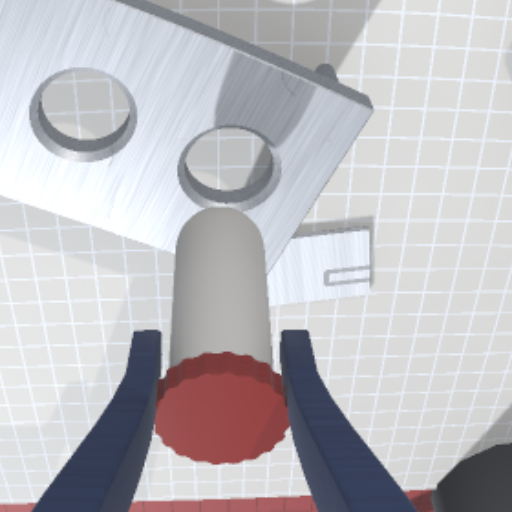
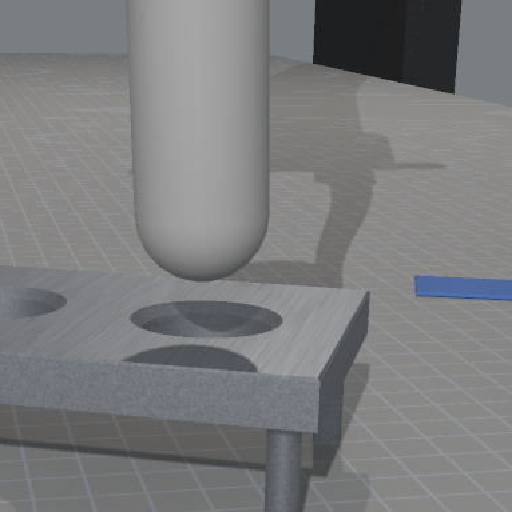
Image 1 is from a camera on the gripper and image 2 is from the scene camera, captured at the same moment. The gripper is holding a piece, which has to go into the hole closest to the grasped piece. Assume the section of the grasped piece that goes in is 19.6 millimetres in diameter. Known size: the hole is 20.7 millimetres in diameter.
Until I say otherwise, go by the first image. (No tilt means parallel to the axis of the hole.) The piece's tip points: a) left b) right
b
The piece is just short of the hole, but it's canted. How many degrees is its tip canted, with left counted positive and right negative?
-2°
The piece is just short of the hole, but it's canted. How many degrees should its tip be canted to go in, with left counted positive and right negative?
+2°
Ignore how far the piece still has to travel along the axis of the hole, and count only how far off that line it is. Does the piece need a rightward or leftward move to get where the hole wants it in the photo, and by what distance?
Rightward, 3 mm
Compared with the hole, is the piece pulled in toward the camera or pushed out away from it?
Pushed out
